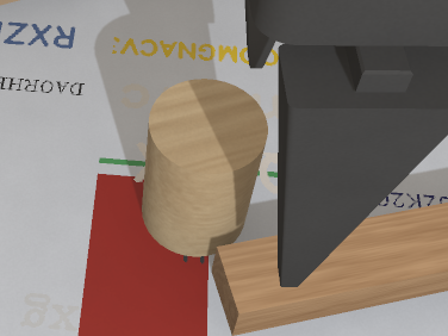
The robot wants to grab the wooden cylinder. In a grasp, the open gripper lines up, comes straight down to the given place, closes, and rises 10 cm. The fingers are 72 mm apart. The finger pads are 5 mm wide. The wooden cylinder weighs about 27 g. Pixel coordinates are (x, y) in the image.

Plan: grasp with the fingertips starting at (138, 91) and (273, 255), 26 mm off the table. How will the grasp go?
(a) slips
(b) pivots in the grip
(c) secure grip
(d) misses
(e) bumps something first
c
